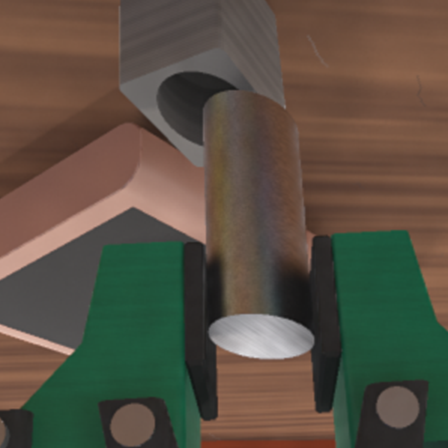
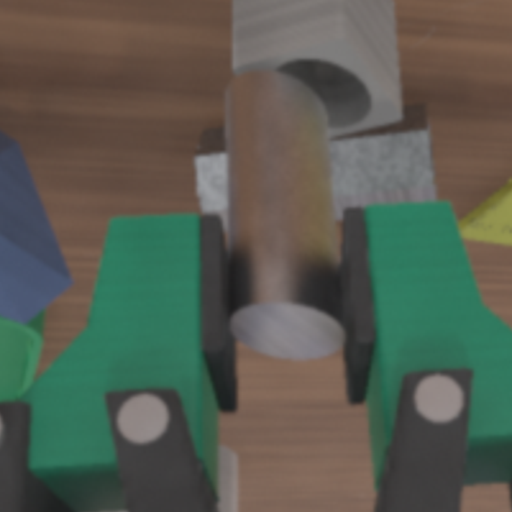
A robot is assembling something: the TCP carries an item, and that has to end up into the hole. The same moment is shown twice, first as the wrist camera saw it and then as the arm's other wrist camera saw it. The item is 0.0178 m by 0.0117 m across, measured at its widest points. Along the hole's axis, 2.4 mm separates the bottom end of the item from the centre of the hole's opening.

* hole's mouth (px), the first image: (208, 112)
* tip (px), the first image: (251, 125)
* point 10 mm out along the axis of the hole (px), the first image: (211, 171)
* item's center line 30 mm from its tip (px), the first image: (262, 328)
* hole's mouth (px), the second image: (321, 95)
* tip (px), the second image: (277, 110)
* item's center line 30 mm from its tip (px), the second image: (288, 323)
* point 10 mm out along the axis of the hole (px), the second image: (324, 162)
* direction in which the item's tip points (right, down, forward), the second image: [-0.09, -0.87, 0.48]
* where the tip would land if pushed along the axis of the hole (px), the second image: (277, 94)
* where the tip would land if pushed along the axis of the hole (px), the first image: (250, 112)
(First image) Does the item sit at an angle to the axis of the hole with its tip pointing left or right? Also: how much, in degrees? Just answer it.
right, 1°
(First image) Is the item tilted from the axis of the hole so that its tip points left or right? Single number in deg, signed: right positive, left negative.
1
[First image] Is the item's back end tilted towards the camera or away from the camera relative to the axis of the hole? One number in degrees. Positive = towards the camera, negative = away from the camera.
-5
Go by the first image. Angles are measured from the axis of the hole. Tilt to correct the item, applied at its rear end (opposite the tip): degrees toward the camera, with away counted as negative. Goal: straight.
5°
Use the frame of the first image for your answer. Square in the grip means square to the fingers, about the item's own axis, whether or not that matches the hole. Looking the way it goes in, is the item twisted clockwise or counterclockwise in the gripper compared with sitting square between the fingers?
It's twisted counterclockwise in the gripper.
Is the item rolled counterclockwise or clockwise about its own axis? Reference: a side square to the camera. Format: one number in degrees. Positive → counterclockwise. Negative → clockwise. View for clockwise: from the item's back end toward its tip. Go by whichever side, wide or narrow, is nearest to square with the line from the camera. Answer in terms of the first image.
25
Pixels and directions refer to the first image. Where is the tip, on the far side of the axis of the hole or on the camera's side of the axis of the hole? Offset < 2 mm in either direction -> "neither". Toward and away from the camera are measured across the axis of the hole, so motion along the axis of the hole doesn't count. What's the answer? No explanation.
neither
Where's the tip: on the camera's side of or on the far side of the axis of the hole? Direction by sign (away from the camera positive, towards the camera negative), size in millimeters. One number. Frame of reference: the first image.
0.4
